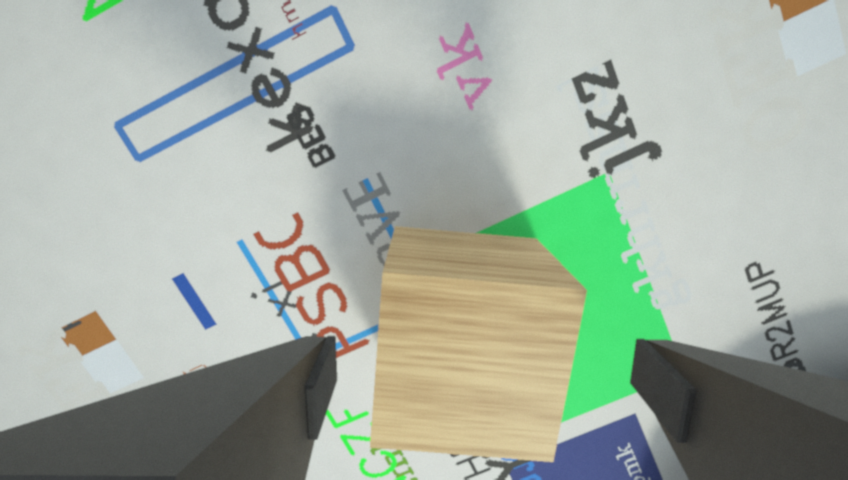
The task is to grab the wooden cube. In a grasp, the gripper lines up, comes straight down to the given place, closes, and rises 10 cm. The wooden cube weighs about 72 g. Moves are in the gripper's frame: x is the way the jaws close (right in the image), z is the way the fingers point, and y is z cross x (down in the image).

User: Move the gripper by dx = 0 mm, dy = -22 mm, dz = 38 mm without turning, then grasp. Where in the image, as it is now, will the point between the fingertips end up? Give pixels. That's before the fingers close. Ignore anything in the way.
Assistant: (469, 221)

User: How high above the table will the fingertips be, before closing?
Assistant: 25 mm

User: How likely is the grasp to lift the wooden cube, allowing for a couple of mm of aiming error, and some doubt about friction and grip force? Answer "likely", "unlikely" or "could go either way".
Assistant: could go either way
